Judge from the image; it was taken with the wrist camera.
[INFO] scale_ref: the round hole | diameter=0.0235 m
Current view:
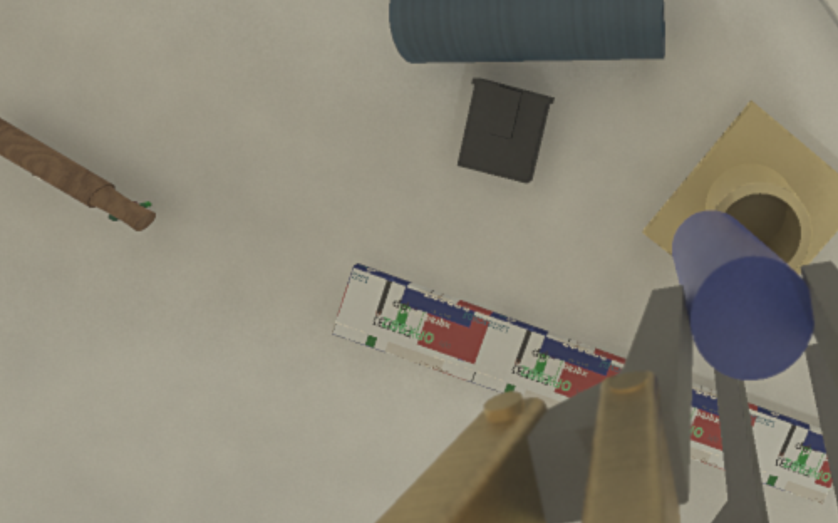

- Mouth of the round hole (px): (759, 234)
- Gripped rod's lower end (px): (710, 248)
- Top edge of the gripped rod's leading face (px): (709, 210)
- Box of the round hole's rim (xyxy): [718, 193, 801, 274]
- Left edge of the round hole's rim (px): (718, 234)
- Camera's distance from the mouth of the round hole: 19.5 cm
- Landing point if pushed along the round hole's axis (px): (710, 245)
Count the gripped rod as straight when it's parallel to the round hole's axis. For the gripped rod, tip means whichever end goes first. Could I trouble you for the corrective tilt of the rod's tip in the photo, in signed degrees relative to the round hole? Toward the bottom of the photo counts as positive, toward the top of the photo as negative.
-5.7°
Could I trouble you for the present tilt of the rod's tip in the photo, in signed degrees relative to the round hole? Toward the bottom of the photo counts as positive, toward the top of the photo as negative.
+5.7°
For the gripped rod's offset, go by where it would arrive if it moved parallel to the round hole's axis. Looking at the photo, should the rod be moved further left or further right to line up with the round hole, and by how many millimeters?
Further right, 14.0 mm
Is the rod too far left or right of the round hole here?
left
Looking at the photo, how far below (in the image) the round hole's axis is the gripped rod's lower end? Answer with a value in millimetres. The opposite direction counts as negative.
3.3
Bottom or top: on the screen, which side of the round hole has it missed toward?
bottom
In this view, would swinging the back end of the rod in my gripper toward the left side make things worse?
No
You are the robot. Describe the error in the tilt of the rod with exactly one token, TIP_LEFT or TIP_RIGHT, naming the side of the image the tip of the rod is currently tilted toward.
TIP_LEFT
